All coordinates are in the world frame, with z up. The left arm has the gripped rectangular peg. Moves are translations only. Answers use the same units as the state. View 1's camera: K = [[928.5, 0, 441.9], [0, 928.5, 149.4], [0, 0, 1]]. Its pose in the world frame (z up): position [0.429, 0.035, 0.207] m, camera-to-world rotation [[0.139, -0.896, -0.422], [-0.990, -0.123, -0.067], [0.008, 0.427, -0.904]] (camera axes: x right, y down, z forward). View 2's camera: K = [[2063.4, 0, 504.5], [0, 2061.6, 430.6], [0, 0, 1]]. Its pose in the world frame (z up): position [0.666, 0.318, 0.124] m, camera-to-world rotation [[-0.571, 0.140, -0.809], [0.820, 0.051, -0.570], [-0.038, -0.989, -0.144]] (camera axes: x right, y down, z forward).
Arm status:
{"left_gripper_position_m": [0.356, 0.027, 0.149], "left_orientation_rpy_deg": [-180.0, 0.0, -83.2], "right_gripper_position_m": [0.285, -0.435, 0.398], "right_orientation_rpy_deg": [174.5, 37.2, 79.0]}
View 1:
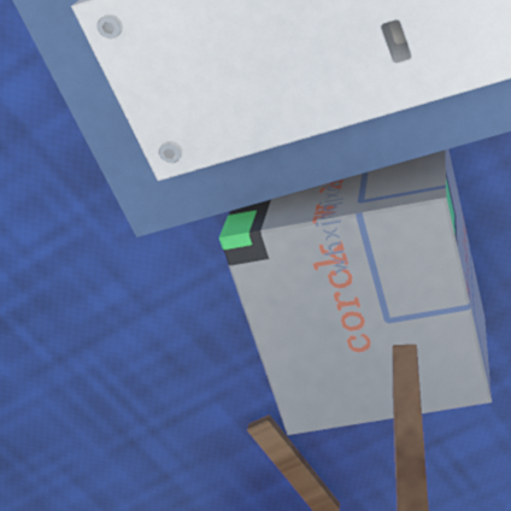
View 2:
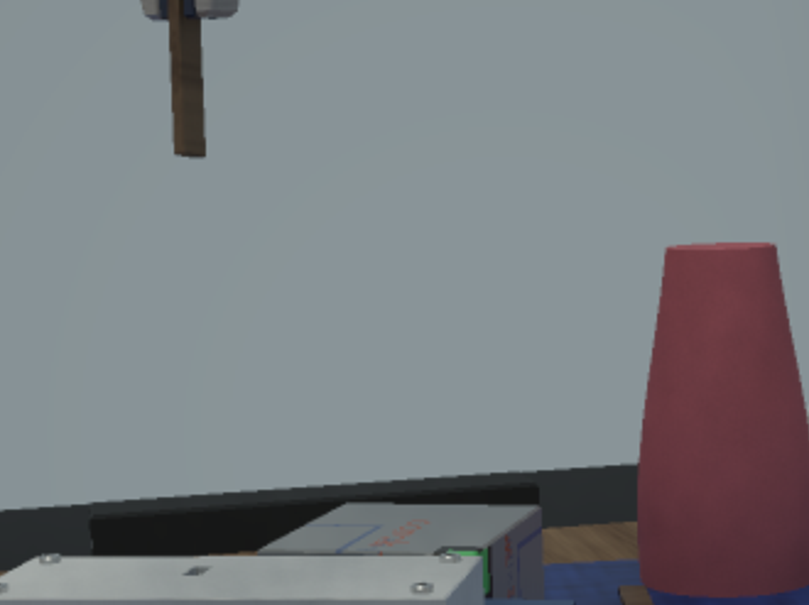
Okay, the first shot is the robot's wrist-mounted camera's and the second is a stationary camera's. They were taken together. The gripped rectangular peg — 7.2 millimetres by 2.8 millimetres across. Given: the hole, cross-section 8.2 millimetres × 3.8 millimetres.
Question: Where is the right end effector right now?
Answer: [0.285, -0.435, 0.398]

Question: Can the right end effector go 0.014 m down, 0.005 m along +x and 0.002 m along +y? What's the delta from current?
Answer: [0.005, 0.002, -0.014]
